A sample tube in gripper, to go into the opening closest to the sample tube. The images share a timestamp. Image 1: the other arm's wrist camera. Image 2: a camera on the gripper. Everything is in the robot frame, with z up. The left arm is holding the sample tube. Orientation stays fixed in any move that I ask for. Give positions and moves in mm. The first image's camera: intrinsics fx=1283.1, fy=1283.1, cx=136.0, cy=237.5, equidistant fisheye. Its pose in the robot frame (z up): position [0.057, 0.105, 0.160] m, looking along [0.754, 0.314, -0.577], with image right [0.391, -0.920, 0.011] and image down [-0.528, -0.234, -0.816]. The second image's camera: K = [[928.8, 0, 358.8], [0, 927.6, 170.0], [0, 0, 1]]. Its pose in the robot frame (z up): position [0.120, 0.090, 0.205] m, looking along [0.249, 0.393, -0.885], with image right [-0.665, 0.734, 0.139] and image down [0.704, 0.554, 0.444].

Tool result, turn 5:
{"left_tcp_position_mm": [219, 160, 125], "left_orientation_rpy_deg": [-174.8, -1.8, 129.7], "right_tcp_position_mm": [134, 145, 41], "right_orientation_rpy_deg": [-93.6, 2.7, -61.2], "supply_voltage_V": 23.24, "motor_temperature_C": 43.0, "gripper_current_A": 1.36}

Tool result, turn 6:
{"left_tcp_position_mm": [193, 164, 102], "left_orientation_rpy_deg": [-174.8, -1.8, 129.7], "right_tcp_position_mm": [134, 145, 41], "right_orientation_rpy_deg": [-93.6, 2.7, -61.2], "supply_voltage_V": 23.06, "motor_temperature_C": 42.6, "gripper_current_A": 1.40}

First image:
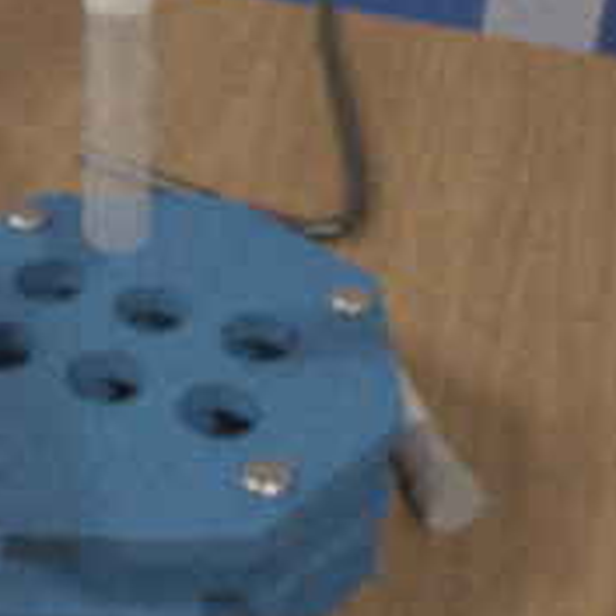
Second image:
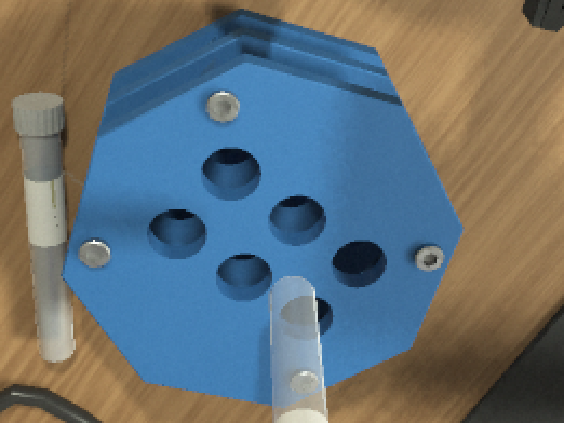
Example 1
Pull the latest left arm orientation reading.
[-174.8, -1.8, 129.7]
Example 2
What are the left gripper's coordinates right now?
[193, 164, 102]
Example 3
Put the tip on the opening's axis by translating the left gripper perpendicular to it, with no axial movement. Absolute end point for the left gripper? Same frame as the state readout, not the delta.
[189, 164, 102]
